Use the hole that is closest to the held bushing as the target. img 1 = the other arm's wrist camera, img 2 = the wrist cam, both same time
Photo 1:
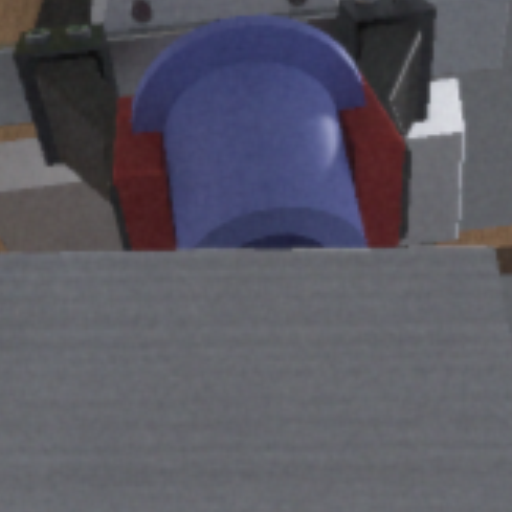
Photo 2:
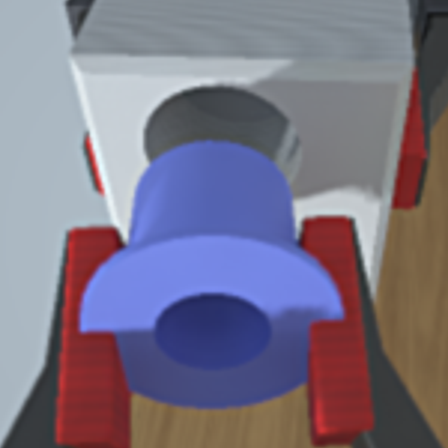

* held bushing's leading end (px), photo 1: (275, 271)
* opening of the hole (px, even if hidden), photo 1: (276, 332)
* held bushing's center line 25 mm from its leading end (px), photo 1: (253, 143)
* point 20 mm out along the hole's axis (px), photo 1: (275, 226)
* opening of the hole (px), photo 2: (221, 151)
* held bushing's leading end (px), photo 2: (213, 207)
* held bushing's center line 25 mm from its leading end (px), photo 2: (212, 312)
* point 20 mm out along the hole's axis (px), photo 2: (206, 229)
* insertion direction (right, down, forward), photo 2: [0.11, -0.74, 0.66]
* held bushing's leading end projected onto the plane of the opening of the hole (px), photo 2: (222, 160)
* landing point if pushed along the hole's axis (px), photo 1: (276, 341)
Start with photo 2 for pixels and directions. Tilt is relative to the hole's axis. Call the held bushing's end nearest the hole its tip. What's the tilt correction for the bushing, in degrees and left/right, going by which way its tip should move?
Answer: 7° right
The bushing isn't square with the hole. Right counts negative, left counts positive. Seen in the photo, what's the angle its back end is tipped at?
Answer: -7°
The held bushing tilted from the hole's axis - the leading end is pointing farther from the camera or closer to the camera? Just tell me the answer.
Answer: farther
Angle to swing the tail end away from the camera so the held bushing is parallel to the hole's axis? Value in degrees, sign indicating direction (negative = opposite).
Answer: 8
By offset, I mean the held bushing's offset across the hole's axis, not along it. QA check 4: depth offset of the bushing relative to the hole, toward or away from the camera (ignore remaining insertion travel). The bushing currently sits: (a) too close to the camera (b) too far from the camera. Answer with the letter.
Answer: b
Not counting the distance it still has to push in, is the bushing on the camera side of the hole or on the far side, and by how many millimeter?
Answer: On the far side, 2 mm.
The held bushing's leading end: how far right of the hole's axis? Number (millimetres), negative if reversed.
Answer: 0
